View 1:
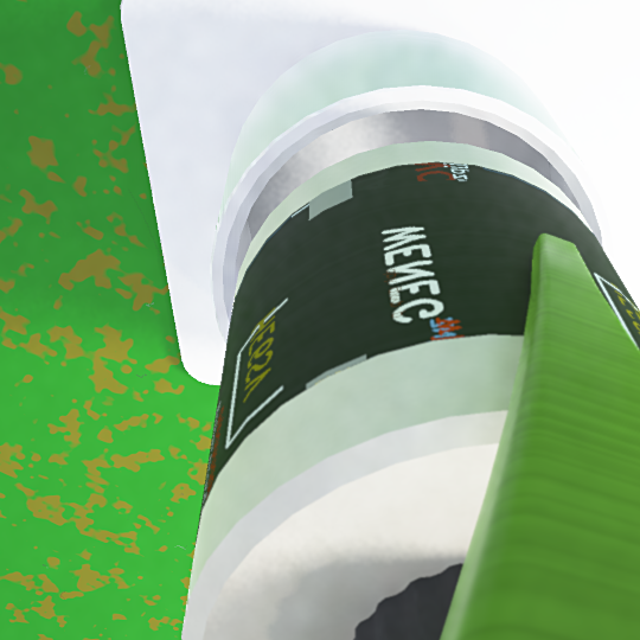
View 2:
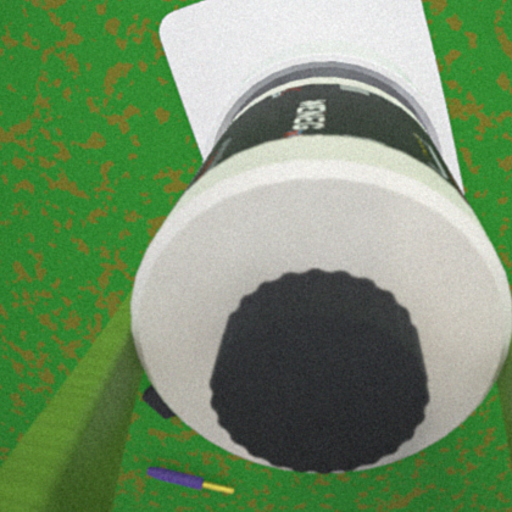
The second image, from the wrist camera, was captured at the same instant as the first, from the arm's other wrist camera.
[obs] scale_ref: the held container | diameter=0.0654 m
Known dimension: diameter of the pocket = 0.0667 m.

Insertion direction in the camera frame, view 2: [0.01, -0.42, 0.91]
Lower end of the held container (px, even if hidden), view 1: [424, 320]
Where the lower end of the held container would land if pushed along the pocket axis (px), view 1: [419, 294]
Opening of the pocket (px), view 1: [418, 294]
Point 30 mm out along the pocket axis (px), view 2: [325, 221]
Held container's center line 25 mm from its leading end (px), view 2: [324, 229]
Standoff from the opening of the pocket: 10 mm
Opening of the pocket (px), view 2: [326, 179]
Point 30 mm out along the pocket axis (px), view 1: [437, 386]
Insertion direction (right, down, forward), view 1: [-0.14, -0.60, 0.79]
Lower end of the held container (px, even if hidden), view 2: [325, 191]
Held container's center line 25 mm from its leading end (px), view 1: [440, 403]
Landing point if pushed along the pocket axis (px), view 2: [326, 179]
